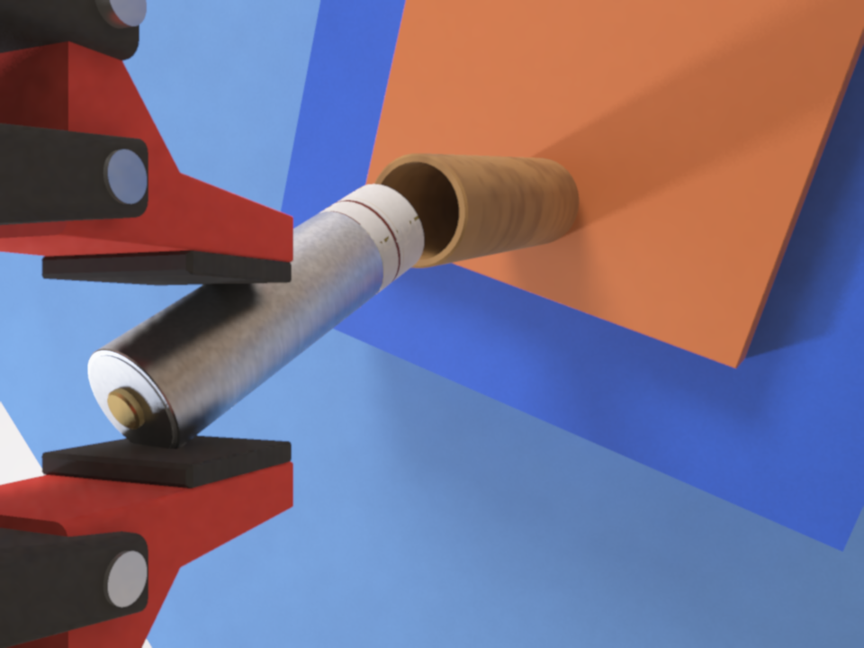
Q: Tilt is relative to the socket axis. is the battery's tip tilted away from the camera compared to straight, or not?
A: no
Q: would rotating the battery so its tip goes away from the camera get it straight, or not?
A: yes
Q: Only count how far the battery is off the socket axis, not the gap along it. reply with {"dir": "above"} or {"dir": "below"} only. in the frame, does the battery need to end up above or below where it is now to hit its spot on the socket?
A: {"dir": "above"}
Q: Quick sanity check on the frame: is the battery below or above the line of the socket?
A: Below
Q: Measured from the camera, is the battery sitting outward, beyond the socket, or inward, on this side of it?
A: Inward
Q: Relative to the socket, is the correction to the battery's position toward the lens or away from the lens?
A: Away from the lens
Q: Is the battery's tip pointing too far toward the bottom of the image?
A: No
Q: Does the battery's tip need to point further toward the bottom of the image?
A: Yes
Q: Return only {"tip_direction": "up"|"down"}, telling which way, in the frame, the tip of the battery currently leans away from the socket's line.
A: {"tip_direction": "up"}
